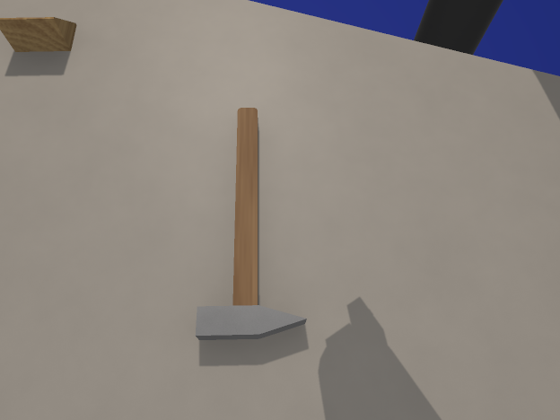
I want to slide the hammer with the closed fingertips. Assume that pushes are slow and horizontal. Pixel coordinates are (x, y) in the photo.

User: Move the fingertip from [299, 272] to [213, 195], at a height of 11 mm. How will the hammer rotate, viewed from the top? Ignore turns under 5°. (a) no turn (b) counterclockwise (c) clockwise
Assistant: b
